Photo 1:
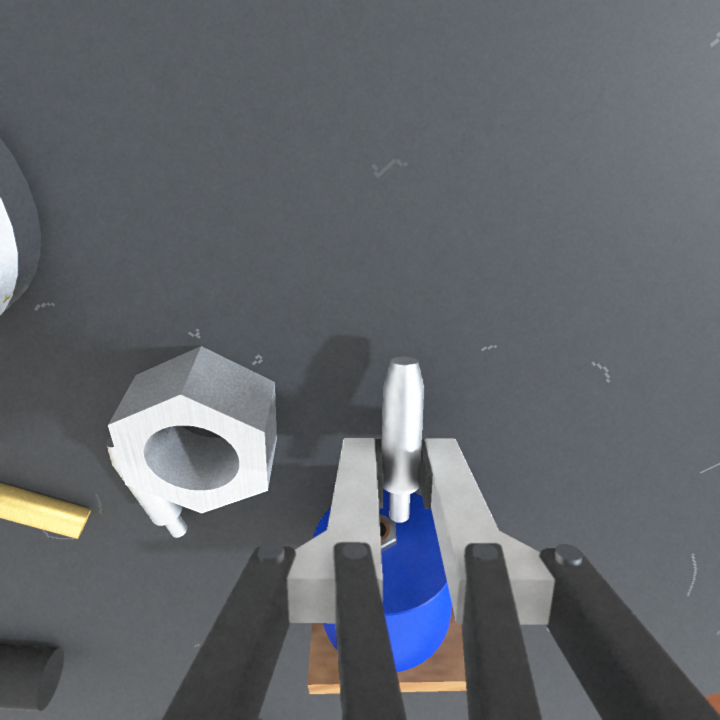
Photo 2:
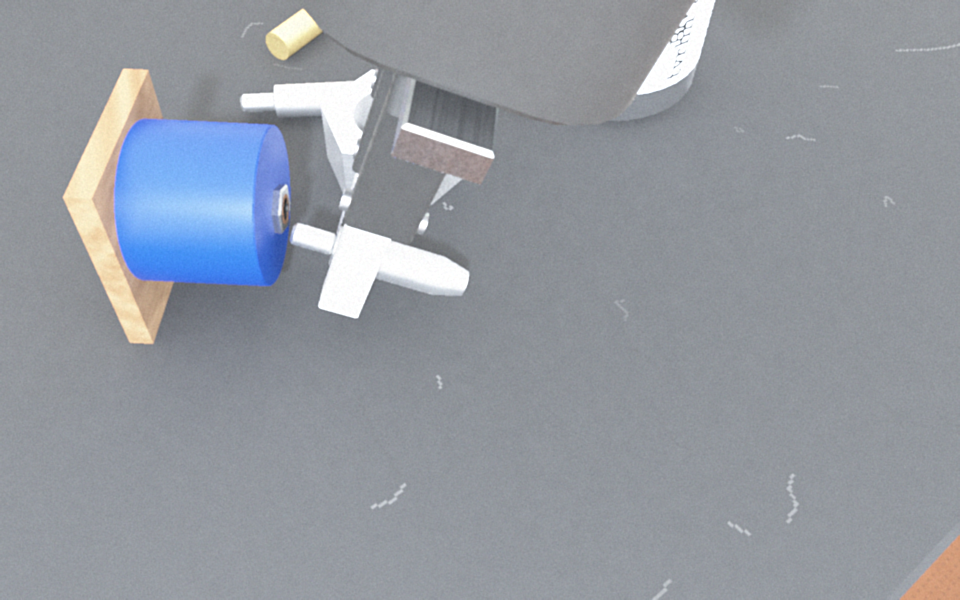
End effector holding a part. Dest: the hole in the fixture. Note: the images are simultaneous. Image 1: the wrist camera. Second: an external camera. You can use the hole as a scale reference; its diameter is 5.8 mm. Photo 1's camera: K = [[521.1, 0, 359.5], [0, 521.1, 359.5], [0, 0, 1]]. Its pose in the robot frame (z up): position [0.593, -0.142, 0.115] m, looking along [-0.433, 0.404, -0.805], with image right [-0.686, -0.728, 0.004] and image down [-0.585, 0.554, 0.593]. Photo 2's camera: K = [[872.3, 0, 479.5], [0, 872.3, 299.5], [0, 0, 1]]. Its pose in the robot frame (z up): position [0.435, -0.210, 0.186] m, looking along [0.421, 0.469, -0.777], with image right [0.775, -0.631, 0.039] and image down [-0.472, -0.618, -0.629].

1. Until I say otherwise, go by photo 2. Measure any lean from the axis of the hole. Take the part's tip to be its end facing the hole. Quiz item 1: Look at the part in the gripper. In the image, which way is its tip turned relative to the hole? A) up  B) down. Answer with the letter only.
A
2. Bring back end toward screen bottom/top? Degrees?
Toward screen top, 14°
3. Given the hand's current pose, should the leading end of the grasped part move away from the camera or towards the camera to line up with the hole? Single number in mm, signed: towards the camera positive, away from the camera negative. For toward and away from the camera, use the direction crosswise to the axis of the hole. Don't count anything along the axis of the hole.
-3.3
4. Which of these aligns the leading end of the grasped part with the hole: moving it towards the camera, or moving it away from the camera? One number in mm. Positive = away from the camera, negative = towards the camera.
3.3
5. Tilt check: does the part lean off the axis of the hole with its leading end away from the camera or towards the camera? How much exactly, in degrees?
Towards, 11°
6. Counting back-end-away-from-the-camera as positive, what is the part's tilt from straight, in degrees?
11 degrees
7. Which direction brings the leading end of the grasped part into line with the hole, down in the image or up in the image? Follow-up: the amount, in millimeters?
Up, 5.8 mm
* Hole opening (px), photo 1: (375, 529)
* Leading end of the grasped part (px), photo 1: (399, 518)
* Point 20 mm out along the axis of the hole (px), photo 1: (373, 481)
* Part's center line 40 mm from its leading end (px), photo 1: (403, 382)
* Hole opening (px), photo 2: (285, 208)
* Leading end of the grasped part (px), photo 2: (291, 232)
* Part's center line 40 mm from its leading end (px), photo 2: (443, 277)
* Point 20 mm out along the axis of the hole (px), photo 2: (364, 212)
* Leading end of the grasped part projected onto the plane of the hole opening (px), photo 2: (281, 232)
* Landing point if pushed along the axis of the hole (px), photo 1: (399, 523)
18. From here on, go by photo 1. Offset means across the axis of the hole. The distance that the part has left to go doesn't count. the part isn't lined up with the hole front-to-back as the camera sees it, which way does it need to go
forward, toward the camera
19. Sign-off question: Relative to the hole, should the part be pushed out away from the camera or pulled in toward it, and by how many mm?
In toward the camera, 1.8 mm
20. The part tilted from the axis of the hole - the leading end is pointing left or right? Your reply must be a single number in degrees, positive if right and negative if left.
-2
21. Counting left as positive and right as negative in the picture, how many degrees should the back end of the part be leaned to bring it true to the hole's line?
2°
